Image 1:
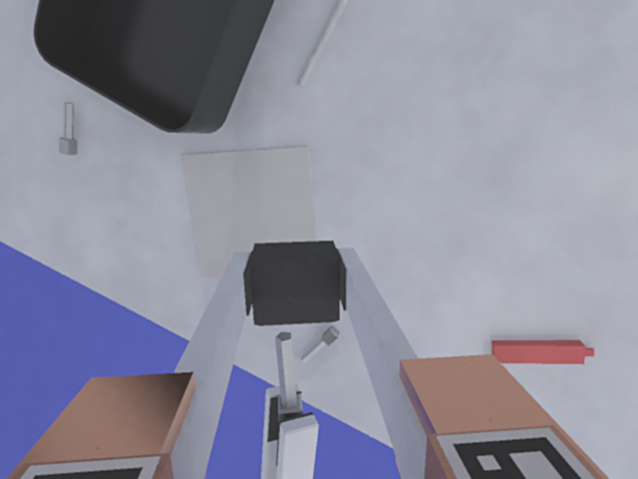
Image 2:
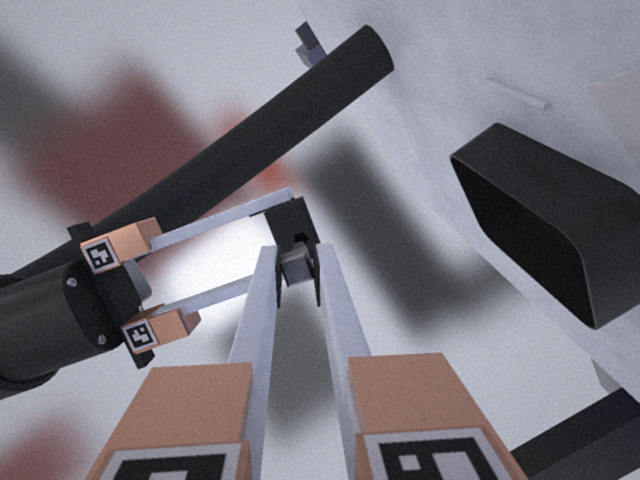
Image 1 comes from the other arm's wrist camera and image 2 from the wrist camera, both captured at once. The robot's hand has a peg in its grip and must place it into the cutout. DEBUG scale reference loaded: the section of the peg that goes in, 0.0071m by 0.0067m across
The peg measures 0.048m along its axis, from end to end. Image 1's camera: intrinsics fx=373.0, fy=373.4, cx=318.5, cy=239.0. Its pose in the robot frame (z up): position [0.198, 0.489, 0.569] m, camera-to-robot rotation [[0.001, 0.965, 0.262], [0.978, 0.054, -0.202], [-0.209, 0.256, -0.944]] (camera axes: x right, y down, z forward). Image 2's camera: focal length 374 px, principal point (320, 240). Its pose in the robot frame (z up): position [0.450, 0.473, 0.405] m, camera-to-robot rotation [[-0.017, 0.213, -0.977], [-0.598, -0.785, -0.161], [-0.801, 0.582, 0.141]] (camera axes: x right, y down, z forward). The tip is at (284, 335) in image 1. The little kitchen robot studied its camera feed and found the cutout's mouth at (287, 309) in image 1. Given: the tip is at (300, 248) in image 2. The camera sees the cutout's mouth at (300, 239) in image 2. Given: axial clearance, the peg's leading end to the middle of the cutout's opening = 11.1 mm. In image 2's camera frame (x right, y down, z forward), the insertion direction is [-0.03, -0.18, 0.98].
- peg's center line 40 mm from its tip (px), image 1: (291, 414)
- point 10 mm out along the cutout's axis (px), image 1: (288, 331)
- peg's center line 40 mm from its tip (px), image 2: (297, 265)
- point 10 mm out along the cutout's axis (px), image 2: (300, 243)
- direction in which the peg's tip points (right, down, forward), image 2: [-0.03, -0.14, 0.99]
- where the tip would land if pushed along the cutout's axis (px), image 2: (300, 243)
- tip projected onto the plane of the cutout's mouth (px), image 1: (282, 311)

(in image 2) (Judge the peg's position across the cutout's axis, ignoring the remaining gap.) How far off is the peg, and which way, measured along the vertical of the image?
2.1 mm toward the bottom

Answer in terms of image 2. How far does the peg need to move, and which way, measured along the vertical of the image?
2.1 mm toward the top

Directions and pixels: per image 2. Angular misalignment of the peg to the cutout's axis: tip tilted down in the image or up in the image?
down

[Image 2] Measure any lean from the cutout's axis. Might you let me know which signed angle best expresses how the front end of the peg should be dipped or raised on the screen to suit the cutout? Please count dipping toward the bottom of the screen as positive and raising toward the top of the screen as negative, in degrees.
-2°

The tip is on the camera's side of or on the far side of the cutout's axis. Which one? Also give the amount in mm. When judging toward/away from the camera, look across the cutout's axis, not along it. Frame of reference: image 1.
camera's side, 0.8 mm
